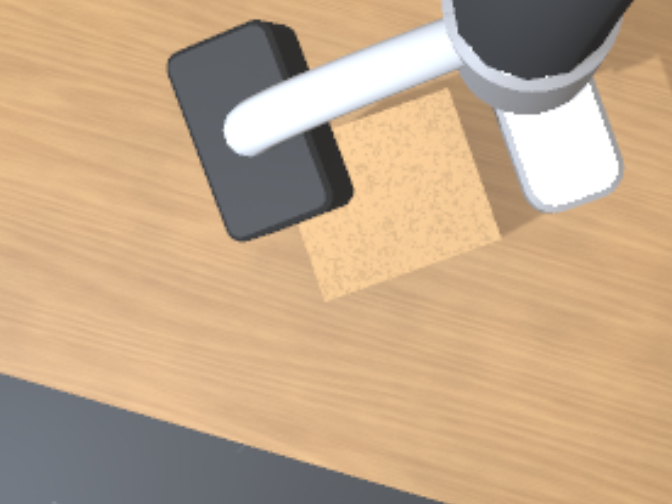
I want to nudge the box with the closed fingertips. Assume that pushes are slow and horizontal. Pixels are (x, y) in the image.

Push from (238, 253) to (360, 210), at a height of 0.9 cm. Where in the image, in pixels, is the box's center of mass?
(393, 196)

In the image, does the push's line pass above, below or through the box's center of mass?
Through it

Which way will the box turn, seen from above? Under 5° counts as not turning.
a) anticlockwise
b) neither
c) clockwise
b
